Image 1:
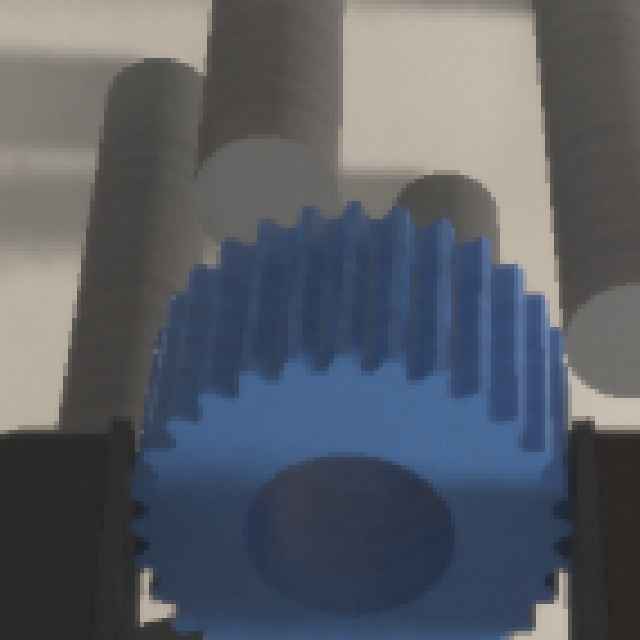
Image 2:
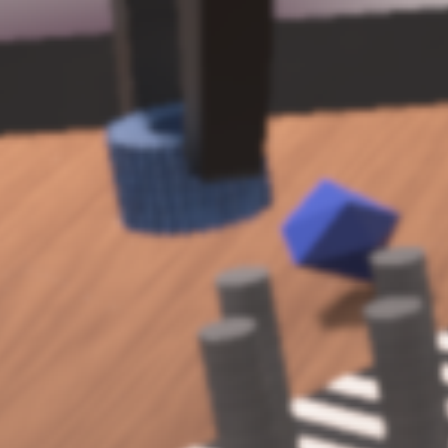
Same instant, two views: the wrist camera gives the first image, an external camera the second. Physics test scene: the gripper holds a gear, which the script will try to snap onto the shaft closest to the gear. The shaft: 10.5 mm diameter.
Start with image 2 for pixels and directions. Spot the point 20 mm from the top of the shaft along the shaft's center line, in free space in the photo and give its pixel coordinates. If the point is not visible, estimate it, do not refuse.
(207, 223)

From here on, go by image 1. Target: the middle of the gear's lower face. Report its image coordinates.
(360, 377)

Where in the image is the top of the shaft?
(266, 199)

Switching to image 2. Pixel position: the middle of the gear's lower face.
(198, 210)

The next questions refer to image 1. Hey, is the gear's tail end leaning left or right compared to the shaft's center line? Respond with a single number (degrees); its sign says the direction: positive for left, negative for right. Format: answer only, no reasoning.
2.1

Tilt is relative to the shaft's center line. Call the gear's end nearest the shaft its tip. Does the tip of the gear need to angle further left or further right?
Further left

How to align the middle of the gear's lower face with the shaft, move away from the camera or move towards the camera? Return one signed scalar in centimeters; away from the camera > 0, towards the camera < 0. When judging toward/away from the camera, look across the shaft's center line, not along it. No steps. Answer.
-0.05

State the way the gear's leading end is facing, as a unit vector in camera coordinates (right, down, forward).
[0.04, -0.65, 0.76]

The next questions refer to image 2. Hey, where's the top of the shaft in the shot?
(226, 328)

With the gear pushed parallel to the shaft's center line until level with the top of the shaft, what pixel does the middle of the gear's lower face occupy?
(217, 318)

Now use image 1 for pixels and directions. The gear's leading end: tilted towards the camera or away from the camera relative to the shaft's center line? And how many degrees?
0.1 degrees towards

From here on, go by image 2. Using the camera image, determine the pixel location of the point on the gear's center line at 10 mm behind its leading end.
(188, 157)

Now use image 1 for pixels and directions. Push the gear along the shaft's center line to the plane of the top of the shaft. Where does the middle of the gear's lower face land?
(362, 208)

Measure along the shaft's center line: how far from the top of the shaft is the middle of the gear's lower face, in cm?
2.06 cm

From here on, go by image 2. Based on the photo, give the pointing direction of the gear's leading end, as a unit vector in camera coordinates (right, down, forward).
[0.08, 0.93, 0.36]

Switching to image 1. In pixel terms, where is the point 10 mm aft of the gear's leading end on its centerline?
(354, 471)
